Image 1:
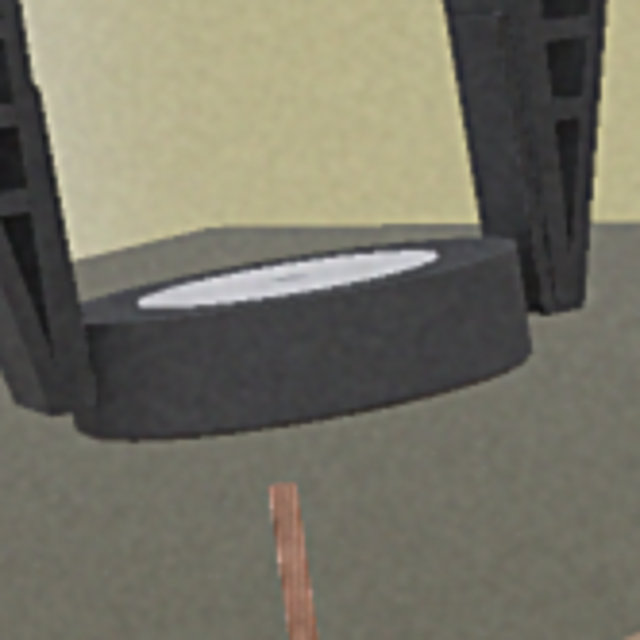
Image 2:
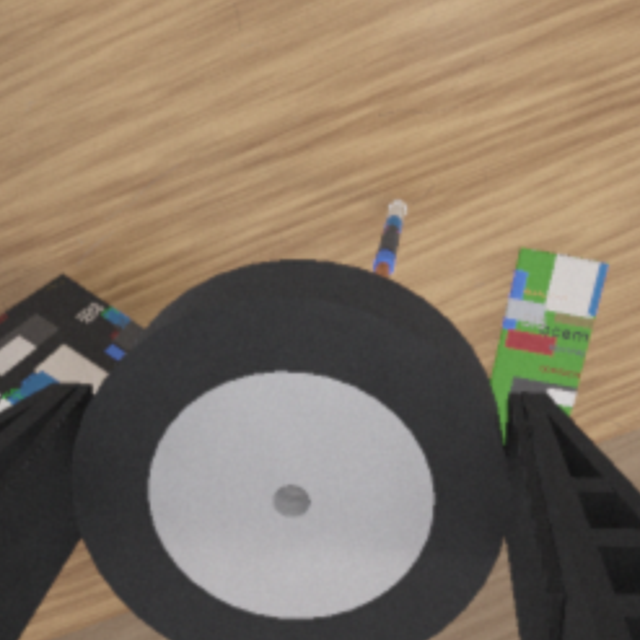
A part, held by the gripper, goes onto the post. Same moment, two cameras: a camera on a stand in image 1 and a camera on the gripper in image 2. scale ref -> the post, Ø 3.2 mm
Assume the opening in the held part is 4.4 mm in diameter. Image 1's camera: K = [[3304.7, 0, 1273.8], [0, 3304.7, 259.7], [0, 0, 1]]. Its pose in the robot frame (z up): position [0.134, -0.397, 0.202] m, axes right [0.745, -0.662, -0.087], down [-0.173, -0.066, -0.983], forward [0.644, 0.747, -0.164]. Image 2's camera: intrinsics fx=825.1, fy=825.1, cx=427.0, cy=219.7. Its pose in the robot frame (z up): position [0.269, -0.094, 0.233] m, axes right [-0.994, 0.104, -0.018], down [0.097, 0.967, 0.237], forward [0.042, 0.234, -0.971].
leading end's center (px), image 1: (309, 392)
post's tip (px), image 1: (282, 484)
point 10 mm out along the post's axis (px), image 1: (270, 399)
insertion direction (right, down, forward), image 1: [0.09, 0.98, 0.16]
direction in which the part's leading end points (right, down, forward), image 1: [0.13, 0.98, 0.14]
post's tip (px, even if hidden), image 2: (351, 400)
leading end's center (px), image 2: (307, 439)
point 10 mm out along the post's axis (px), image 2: (343, 435)
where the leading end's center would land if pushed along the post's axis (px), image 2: (318, 406)
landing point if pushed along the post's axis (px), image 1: (320, 475)
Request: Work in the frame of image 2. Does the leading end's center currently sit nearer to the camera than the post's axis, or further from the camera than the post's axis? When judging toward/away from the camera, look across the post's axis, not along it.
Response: further
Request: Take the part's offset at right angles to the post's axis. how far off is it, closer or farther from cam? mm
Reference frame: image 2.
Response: farther, 2.2 mm
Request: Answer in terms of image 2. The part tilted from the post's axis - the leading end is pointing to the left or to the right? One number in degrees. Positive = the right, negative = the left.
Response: -2
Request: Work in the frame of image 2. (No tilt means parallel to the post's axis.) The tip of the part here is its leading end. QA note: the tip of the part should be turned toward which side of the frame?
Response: Right
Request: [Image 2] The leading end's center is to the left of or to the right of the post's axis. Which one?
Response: left
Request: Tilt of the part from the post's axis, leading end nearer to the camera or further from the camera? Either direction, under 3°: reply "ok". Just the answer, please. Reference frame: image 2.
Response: ok
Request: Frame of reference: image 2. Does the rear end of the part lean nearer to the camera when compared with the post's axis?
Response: no
